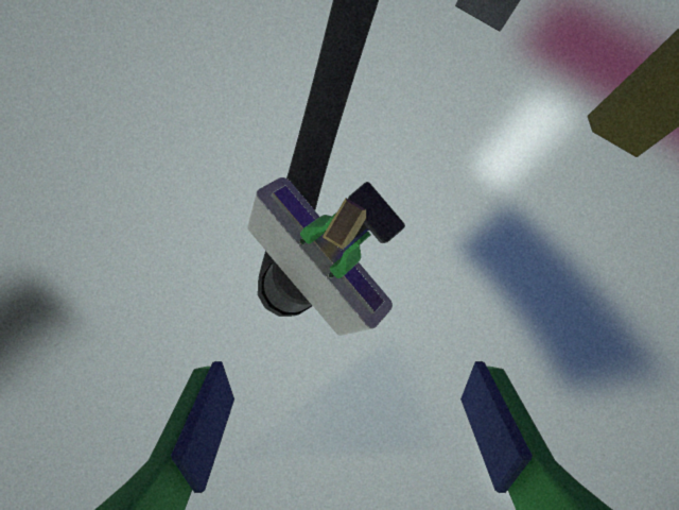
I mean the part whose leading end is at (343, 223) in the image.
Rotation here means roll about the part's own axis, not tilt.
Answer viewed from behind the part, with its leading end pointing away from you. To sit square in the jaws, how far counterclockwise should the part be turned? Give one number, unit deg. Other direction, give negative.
+18.5
